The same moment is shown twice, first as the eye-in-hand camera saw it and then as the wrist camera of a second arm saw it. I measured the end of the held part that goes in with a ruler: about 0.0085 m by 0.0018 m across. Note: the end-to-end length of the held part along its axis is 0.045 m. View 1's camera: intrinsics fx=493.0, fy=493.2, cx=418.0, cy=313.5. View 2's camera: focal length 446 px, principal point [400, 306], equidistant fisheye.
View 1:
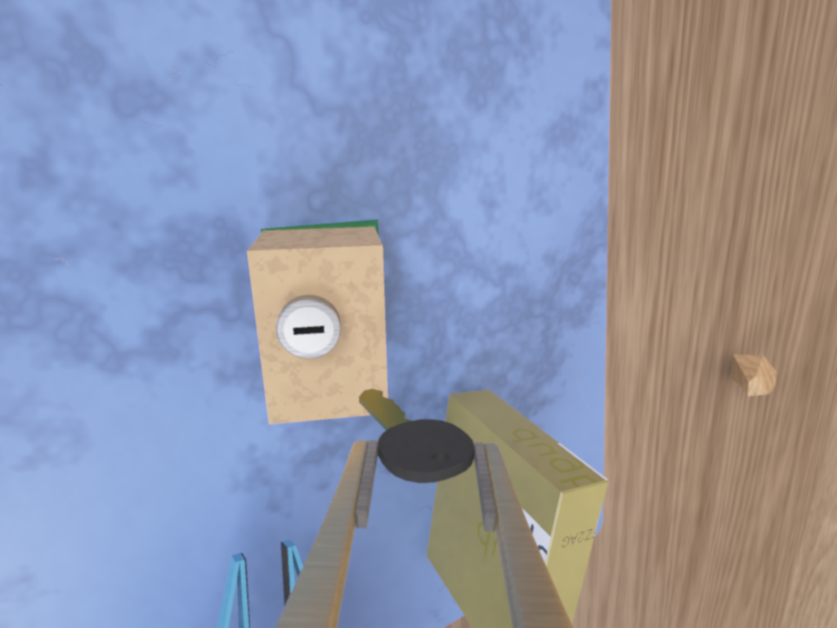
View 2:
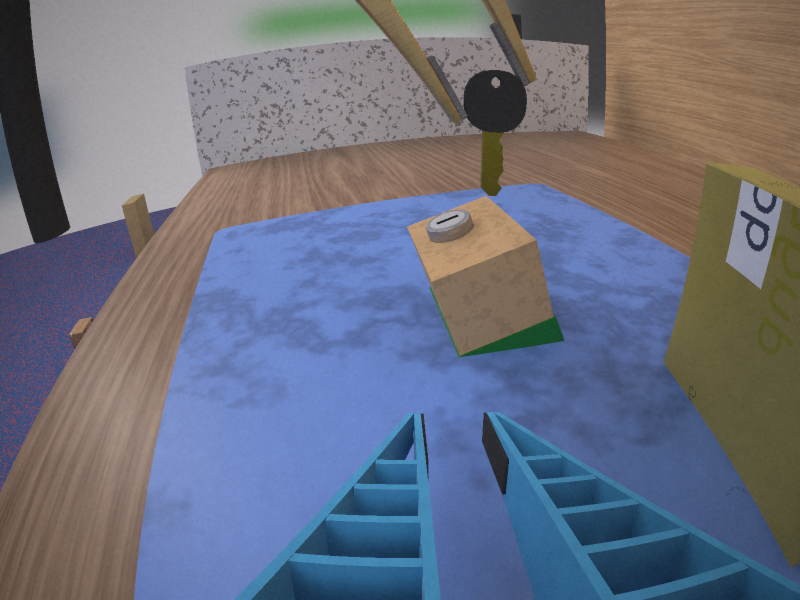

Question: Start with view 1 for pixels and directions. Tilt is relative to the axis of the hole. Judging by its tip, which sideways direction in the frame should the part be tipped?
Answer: Right
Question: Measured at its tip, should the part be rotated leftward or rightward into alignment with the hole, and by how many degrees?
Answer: Rightward, 20°
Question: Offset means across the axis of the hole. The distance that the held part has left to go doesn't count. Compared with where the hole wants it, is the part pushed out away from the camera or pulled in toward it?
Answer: Pushed out
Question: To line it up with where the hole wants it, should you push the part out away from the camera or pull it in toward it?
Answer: Pull in
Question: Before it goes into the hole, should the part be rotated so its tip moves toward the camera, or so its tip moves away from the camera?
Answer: It should be rotated so its tip moves toward the camera.
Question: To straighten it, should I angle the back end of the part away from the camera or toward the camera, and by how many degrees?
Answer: Away from the camera, 3 degrees
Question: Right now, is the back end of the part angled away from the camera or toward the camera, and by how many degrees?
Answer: Toward the camera, 3 degrees
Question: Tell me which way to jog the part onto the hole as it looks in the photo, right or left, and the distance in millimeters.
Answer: Left, 17.1 millimeters
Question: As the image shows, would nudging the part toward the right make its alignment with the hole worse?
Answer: Yes
